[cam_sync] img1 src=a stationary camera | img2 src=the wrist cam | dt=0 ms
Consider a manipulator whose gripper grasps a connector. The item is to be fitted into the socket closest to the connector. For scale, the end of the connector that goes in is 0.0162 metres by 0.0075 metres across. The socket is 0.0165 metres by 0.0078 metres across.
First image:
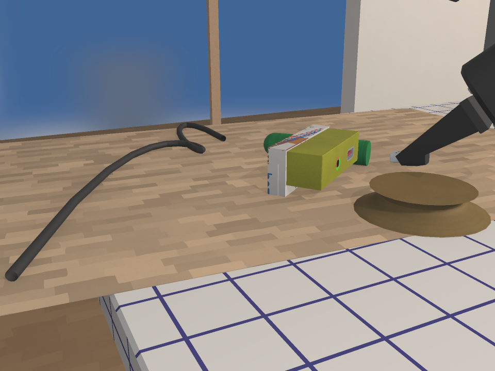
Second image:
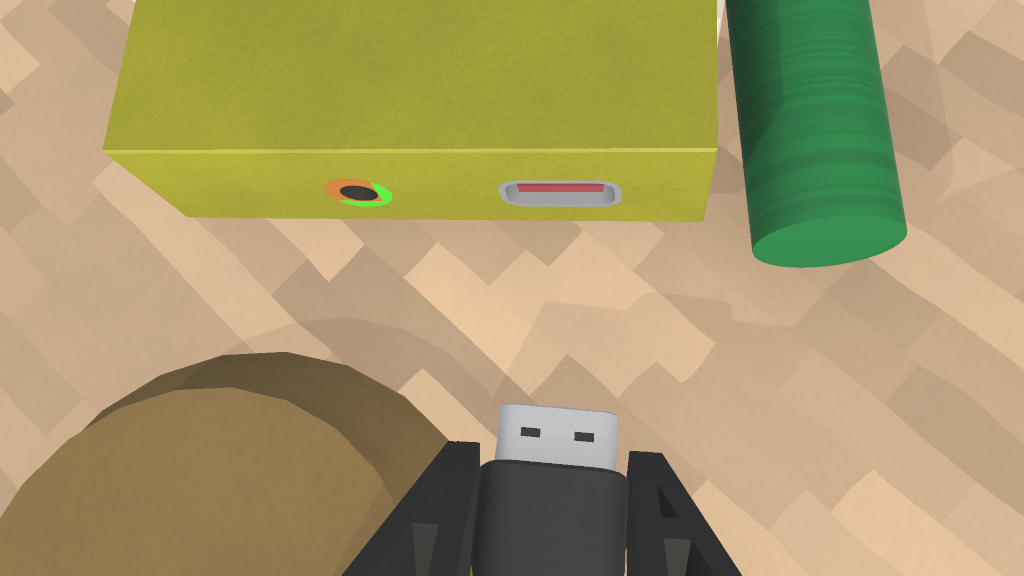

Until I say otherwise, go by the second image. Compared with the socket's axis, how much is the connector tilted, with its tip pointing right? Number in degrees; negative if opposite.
2
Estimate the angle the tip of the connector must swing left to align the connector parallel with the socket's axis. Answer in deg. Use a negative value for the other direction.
2
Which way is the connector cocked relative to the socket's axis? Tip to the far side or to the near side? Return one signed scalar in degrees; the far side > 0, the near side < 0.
6
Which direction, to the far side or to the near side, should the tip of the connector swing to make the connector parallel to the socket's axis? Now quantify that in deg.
Near side, 6 degrees
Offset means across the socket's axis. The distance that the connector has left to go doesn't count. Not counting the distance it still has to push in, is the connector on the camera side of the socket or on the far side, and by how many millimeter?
On the camera side, 1.4 mm.
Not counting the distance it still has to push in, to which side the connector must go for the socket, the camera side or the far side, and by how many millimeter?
To the far side, 1.4 mm.
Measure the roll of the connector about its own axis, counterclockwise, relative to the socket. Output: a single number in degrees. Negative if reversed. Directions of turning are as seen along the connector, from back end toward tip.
-5
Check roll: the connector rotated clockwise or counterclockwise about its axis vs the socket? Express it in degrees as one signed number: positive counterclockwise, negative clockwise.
-5
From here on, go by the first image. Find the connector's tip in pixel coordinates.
(392, 156)
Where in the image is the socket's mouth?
(350, 153)
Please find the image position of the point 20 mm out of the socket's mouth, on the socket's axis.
(374, 156)
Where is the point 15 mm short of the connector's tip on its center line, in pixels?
(412, 157)
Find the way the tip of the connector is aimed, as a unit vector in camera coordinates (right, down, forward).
[-0.86, -0.05, 0.50]
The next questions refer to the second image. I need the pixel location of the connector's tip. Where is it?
(559, 413)
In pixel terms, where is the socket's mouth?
(560, 193)
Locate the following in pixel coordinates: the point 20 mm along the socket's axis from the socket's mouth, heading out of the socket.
(553, 321)
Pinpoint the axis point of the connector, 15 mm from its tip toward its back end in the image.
(550, 524)
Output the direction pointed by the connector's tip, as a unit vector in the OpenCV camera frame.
[0.10, -0.92, 0.39]
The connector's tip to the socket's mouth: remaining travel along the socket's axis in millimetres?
33.7 mm
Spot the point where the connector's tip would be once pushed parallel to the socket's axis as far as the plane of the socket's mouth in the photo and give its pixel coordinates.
(569, 190)
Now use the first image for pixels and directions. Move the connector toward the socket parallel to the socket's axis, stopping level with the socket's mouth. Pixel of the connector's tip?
(351, 151)
